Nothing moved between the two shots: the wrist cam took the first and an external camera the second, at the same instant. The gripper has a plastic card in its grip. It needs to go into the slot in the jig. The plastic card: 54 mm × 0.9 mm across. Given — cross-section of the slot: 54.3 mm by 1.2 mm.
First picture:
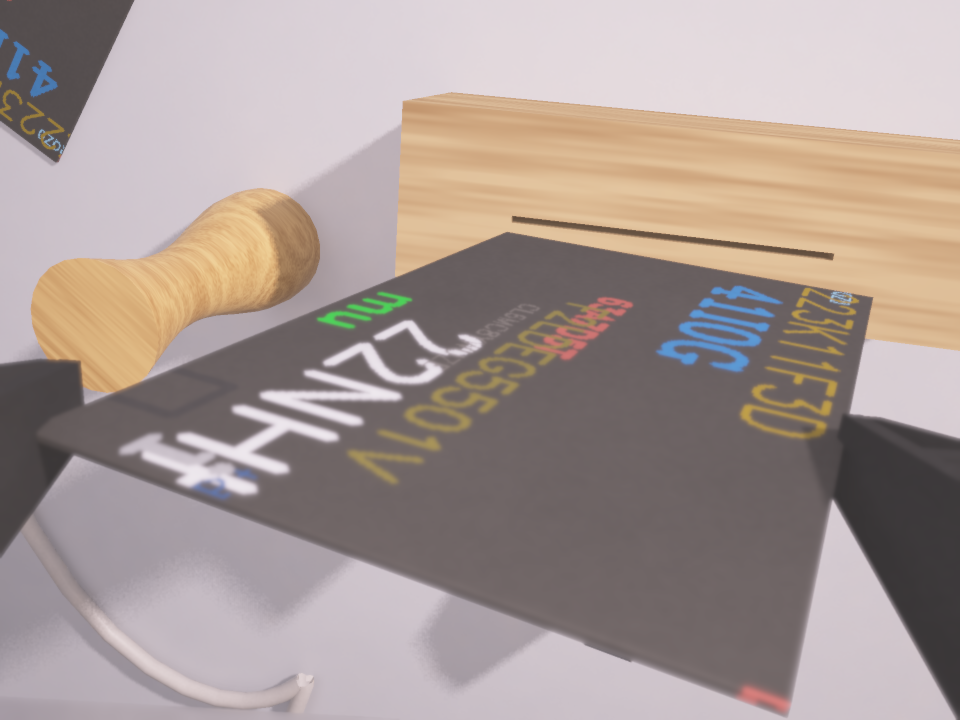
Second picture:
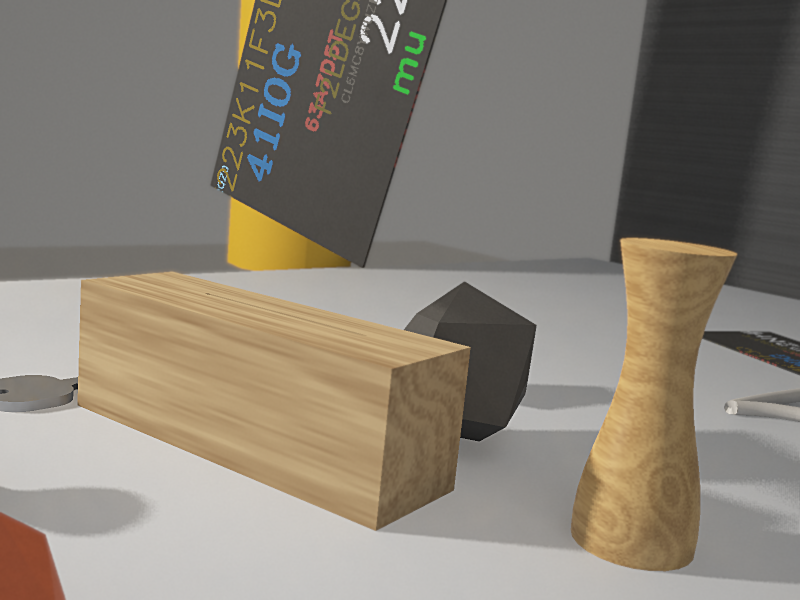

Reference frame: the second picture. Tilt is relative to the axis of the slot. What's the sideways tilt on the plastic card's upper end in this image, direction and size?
Right, 11°
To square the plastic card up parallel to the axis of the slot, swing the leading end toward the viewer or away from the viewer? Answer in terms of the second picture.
Toward
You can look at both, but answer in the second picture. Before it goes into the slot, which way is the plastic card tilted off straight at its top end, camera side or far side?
Camera side
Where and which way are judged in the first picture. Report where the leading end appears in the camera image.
(674, 264)
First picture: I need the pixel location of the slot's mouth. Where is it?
(667, 237)
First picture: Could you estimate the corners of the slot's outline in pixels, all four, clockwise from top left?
(517, 216), (827, 252), (826, 259), (517, 223)
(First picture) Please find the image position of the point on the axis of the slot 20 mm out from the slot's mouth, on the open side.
(667, 264)
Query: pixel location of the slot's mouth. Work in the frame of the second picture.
(280, 313)
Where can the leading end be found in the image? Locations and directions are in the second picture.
(282, 224)
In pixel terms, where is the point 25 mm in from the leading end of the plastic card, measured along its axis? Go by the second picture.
(309, 126)
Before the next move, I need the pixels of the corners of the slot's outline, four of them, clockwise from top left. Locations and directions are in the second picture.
(208, 294), (211, 294), (363, 334), (360, 335)
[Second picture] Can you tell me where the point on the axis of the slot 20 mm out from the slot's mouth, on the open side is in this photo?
(286, 234)
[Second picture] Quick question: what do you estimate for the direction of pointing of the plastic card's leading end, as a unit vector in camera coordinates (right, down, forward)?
[-0.30, 0.90, 0.31]
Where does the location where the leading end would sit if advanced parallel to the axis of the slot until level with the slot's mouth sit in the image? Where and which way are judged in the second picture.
(276, 312)
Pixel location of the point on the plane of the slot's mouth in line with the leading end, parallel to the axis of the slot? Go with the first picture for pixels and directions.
(674, 234)
